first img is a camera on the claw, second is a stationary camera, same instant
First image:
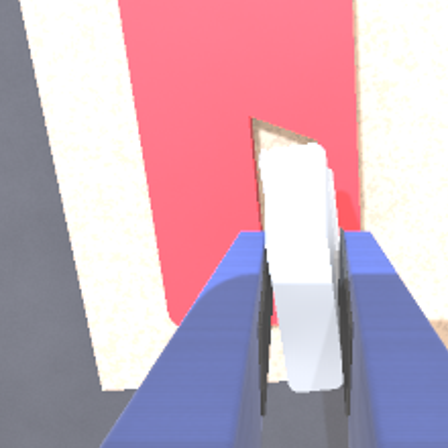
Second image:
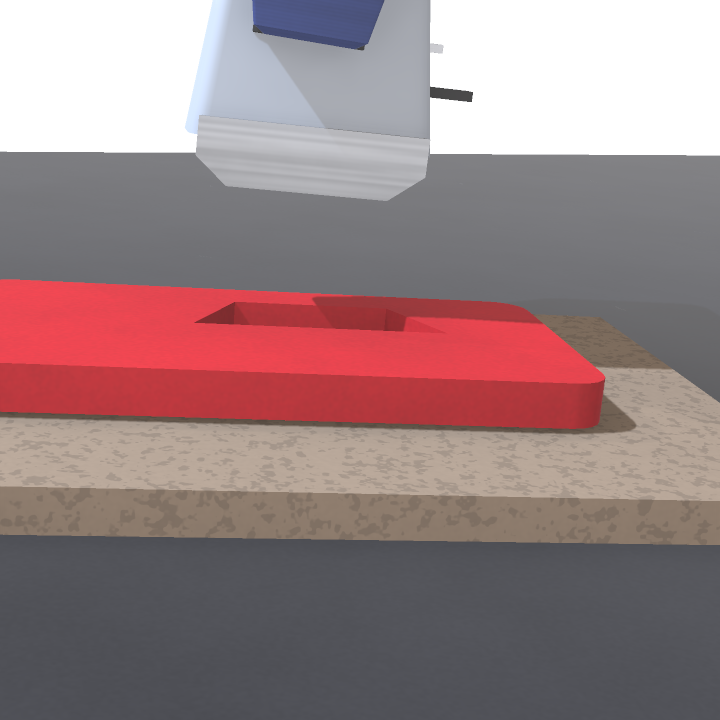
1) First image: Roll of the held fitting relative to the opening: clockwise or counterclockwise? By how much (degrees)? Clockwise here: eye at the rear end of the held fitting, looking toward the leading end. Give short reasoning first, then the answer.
Across its leading end, its midline runs from (283, 217) to (327, 212)
Matched to the opening, that would run from (283, 215) to (327, 213)
So it's rolled about 3° counterclockwise
So: Counterclockwise, 3°
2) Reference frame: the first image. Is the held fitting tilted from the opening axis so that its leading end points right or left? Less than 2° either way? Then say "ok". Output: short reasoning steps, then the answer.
Leading end at (305, 214)
30 mm back along its center line: (306, 299)
If it were straight, that would be at (305, 293)
The difference has a component of 0.9 px right
At about 5.86 px/mm, that's 0.9 / 5.86 = 0.2 mm
Its rear end leans asin(0.2 / 30) = 0° that way
So: ok
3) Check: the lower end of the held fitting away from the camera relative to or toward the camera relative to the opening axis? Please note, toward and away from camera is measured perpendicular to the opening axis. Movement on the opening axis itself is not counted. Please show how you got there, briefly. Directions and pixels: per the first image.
The first image: leading end at (305, 214), opening at (288, 191)
The second image: leading end at (302, 189), opening at (316, 316)
Let g be the gap along the axis, d the offset away from the first image's camera, and s the offset to the right in the first image
s ≈ 4.0 mm
In the first image it looks 4.8 mm out along the axis: 0.41 g + 0.91 d - 0.03 s = 4.8
In the second image it looks 20.2 mm out along the axis: 0.97 g + 0.01 d + 0.23 s = 20.2
Solving: g = 19.9 mm, d = -3.6 mm
So: Toward
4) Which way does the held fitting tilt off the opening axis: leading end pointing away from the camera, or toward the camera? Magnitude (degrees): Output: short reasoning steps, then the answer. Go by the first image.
Leading end at (305, 214)
30 mm back along its center line: (306, 299)
If it were straight, that would be at (305, 293)
The difference has a component of 6.1 px away from the camera
At about 5.03 px/mm, that's 6.1 / 5.03 = 1.2 mm
Its rear end leans asin(1.2 / 30) = 2° that way, so its leading end points toward the camera
So: Toward, 2°
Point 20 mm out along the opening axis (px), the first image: (286, 229)
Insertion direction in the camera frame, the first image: [0.00, -0.34, 0.94]
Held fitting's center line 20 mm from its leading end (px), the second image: (316, 62)
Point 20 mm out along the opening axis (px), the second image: (325, 193)
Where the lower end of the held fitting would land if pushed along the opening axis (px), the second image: (294, 309)
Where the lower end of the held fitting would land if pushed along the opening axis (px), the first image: (305, 178)
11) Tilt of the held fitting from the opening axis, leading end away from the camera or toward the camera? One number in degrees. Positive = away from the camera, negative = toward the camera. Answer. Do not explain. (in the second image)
0
